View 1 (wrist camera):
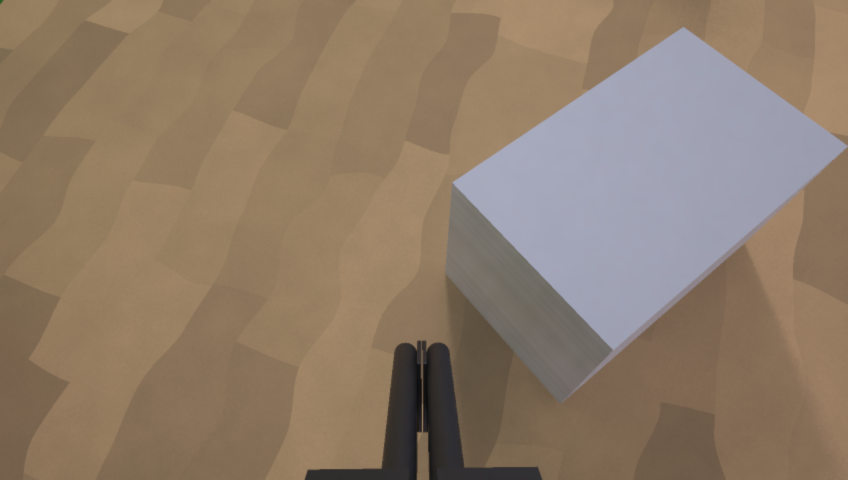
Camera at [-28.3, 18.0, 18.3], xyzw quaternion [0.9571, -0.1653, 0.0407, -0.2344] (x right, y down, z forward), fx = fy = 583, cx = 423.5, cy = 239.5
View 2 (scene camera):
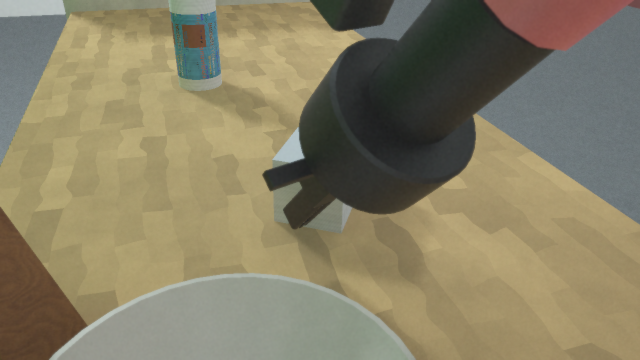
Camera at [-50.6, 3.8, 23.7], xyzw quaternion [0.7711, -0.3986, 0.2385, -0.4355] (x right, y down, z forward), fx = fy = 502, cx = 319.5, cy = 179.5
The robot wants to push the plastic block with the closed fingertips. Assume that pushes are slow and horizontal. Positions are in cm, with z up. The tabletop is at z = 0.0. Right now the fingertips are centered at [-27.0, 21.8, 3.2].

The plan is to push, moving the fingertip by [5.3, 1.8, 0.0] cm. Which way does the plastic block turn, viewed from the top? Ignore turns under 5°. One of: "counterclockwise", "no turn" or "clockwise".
no turn

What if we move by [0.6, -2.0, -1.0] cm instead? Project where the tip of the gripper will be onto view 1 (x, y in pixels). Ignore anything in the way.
[467, 445]

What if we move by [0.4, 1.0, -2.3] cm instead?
[423, 355]

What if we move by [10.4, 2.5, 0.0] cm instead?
[712, 185]

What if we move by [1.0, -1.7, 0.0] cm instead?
[479, 422]
